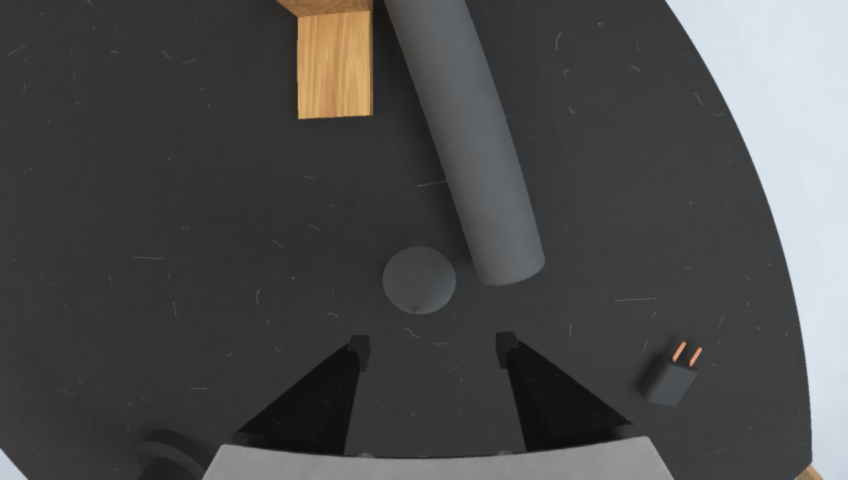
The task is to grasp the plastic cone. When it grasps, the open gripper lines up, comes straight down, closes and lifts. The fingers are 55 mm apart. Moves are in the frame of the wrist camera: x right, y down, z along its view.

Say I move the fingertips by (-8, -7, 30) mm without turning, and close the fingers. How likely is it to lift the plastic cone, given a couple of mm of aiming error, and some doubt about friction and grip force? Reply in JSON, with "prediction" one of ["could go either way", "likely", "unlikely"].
{"prediction": "could go either way"}

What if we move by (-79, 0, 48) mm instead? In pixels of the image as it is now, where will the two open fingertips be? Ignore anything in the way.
(251, 317) and (339, 319)

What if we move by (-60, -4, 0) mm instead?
(244, 328) and (358, 332)
